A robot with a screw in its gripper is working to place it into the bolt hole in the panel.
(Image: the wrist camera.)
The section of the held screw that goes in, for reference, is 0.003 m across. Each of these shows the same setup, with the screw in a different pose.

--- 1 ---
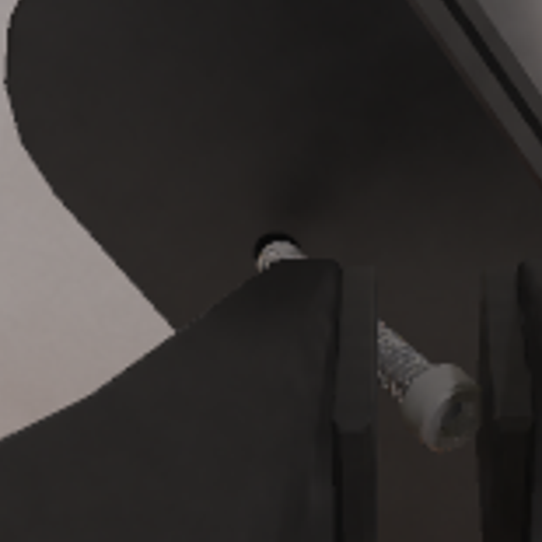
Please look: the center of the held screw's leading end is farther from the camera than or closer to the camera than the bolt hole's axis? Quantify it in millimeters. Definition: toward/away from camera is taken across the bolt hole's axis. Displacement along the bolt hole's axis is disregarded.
closer, 1.3 mm
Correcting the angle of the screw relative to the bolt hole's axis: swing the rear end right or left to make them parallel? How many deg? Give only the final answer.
left, 34 degrees
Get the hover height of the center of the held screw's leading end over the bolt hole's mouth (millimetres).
3.2 mm

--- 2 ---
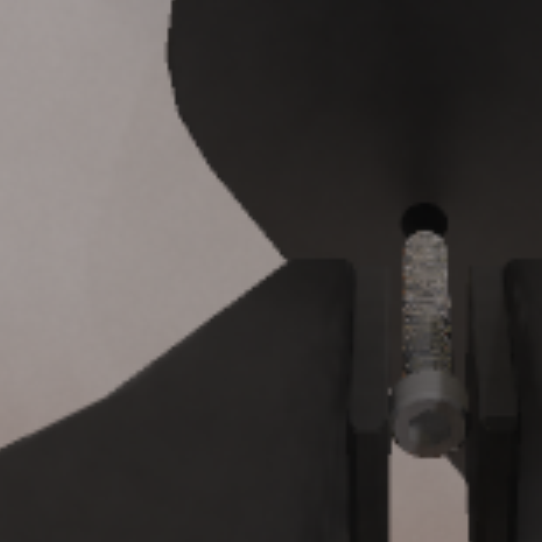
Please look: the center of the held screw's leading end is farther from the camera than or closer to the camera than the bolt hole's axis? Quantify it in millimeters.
0.0 mm
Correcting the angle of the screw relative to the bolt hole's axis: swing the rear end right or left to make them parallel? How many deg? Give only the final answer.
0 degrees
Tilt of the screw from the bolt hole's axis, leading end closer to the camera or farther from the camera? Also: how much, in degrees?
0 degrees
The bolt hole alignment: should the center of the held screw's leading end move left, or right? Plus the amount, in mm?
0.0 mm
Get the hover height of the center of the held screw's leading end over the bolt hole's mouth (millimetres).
3.7 mm

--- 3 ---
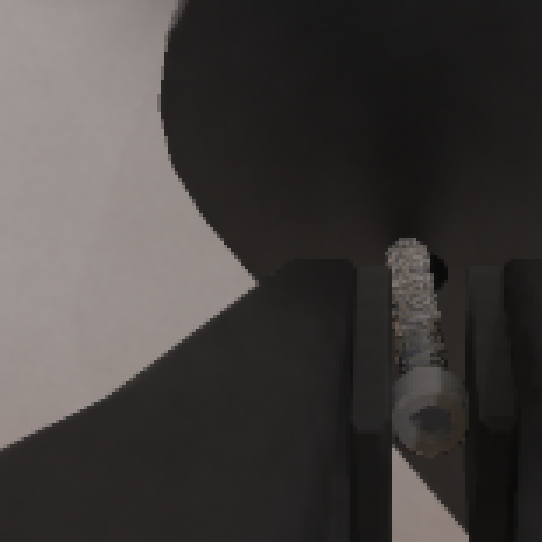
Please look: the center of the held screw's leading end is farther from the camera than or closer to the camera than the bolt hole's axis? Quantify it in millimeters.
closer, 1.5 mm
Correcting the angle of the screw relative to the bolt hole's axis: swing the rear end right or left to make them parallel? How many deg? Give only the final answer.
left, 3 degrees
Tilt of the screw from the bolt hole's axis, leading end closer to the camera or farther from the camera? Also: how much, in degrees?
farther, 1 degree
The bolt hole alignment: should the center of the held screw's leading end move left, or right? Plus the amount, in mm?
right, 1.1 mm
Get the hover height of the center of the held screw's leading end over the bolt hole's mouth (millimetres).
0.2 mm
